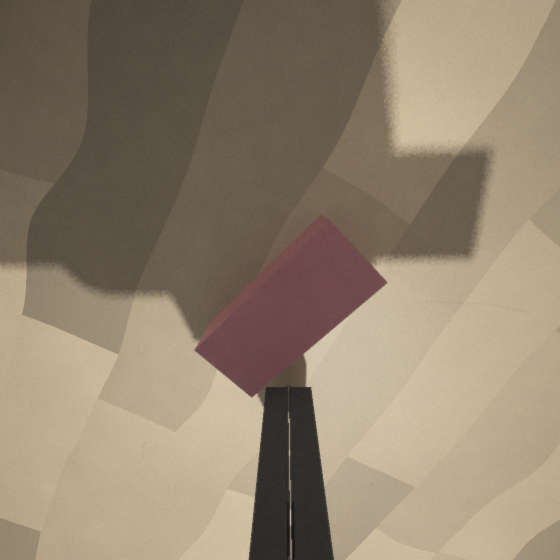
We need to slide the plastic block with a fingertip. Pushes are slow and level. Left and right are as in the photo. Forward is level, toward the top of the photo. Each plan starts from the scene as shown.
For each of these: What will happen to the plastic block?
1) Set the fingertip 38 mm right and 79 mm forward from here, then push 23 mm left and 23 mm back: It slides along with almost no turn.
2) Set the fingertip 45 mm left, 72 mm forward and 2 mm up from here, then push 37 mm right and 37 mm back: It slides, and turns counterclockwise by about 40° (seen from above).
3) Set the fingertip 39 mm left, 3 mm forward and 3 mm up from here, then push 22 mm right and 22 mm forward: It slides along with almost no turn.
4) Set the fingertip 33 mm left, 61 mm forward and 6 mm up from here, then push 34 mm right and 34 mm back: It slides, and turns counterclockwise by about 45° (seen from above).
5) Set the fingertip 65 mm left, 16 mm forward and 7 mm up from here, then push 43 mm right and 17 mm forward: It slides along with almost no turn.
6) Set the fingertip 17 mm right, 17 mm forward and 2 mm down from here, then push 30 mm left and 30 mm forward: It slides, and turns clockwise by about 45° (seen from above).
